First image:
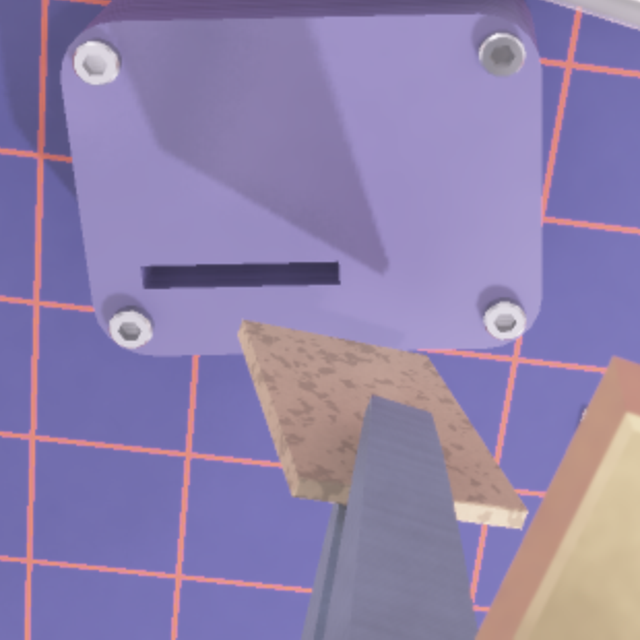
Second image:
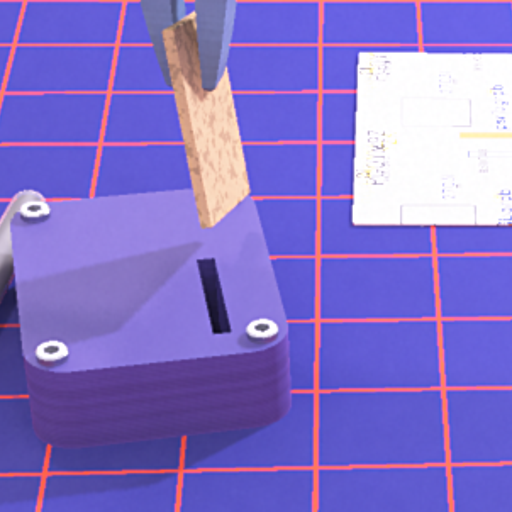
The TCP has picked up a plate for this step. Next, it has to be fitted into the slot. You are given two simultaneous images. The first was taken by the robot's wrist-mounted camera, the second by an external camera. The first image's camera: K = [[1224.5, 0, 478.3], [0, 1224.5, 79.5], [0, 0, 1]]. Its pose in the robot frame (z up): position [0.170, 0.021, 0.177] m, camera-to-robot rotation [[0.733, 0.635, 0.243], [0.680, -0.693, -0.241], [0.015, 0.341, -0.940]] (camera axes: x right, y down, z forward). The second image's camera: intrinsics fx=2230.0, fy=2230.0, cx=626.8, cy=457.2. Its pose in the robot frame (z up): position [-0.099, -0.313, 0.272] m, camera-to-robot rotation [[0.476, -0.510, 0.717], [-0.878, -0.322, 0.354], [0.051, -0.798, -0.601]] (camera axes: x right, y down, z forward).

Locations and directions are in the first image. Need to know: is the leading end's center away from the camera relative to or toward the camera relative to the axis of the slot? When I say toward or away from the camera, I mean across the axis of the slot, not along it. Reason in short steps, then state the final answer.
The first image: leading end at (334, 344), slot at (240, 275)
The second image: leading end at (226, 210), slot at (213, 295)
Let g be the gap along the axis, d the offset away from the first image's camera, and s the offset to the right in the first image
s ≈ 15.2 mm
In the first image it looks 5.2 mm out along the axis: 0.51 g + 0.86 d - 0.07 s = 5.2
In the second image it looks 17.4 mm out along the axis: 0.84 g - 0.11 d + 0.53 s = 17.4
Solving: g = 11.2 mm, d = 0.6 mm
So: away
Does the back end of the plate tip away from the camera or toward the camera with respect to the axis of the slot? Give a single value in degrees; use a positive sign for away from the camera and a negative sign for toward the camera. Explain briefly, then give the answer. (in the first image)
Leading end at (334, 344)
10 mm back along its center line: (351, 377)
If it were straight, that would be at (327, 386)
The difference has a component of 11.6 px toward the camera
At about 6.57 px/mm, that's 11.6 / 6.57 = 1.8 mm
Its back end leans asin(1.8 / 10) = 10° that way, so its leading end points away from the camera
So: -10
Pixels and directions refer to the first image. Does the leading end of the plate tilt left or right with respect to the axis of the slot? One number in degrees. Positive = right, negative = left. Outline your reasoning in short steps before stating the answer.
Leading end at (334, 344)
10 mm back along its center line: (351, 377)
If it were straight, that would be at (327, 386)
The difference has a component of 20.8 px right
At about 7.66 px/mm, that's 20.8 / 7.66 = 2.7 mm
Its back end leans asin(2.7 / 10) = 16° that way, so its leading end points left
So: -16
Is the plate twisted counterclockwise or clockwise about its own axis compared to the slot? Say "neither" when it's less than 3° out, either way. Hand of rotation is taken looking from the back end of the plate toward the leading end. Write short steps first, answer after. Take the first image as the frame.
Across its leading end, its midline runs from (239, 326) to (423, 362)
Matched to the slot, that would run from (235, 362) to (428, 327)
So it's rolled about 22° clockwise
So: clockwise
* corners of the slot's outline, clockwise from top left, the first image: (140, 265), (338, 261), (340, 284), (143, 289)
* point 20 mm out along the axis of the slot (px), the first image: (215, 351)
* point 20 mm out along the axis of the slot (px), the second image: (207, 211)
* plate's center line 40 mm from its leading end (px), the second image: (189, 18)
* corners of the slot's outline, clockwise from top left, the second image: (196, 259), (214, 257), (231, 332), (212, 334)
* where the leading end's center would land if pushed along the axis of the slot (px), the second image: (229, 256)
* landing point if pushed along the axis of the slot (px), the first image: (341, 303)
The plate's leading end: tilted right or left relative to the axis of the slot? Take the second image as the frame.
right
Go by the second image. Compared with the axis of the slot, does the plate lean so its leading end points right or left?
right
